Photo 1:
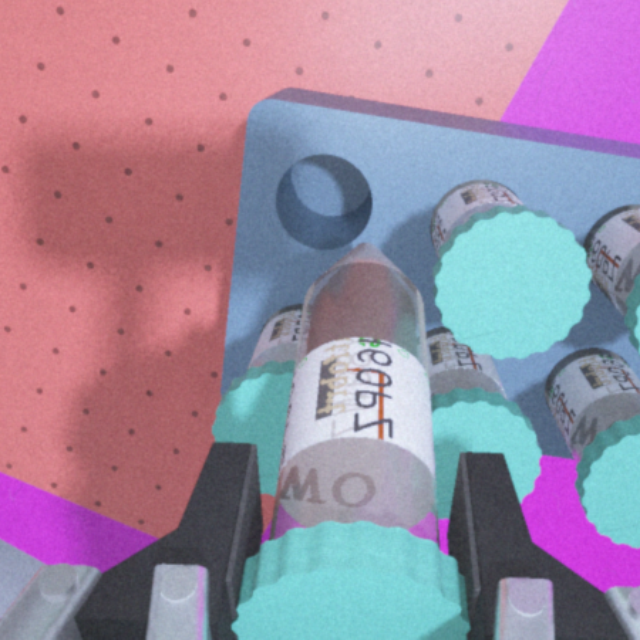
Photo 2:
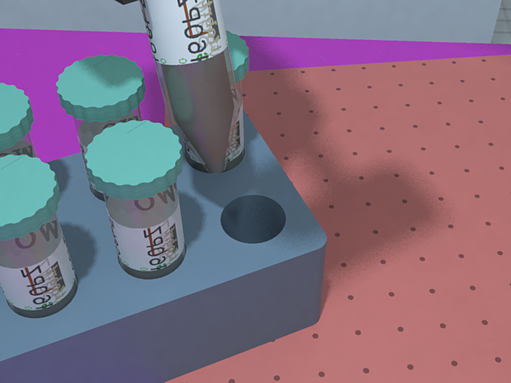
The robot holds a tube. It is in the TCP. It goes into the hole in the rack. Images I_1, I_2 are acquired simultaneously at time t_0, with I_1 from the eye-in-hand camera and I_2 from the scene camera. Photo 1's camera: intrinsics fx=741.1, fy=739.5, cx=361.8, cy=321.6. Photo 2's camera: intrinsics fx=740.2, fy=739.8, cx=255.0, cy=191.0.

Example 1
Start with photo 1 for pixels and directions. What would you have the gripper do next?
Swing the tube's tail end 17° toward the top of the picture, pivoting on its tip. Move the tube 11.8 mm to the left and 6.4 mm toward the top of the picture. Then guide it straight in.
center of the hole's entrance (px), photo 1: (324, 203)
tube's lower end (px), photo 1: (365, 253)
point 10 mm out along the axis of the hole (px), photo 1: (321, 210)
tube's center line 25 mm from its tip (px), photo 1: (363, 316)
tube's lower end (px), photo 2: (216, 169)
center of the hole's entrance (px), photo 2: (253, 218)
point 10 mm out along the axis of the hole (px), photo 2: (252, 201)
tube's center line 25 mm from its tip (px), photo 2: (203, 110)
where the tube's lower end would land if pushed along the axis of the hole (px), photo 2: (220, 220)
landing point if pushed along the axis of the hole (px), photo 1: (366, 225)
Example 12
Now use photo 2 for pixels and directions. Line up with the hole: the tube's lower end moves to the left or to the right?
right
